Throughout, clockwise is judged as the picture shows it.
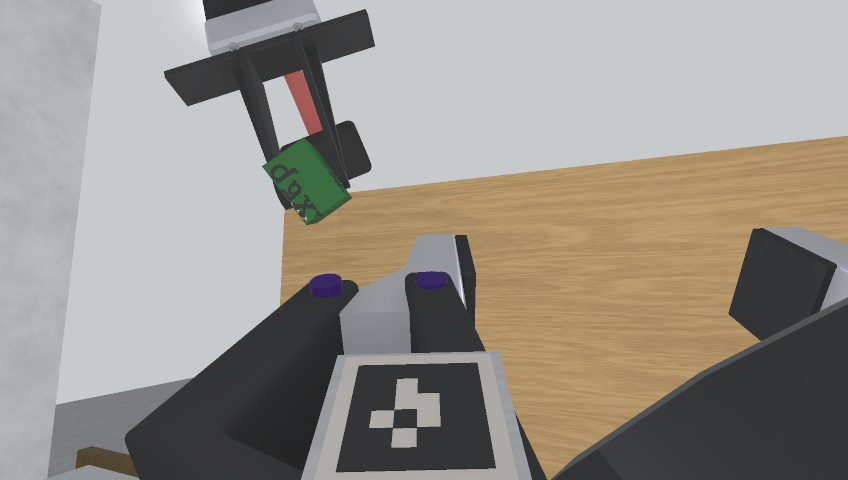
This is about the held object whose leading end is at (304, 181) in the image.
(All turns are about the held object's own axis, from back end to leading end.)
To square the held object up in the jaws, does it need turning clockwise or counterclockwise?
Clockwise
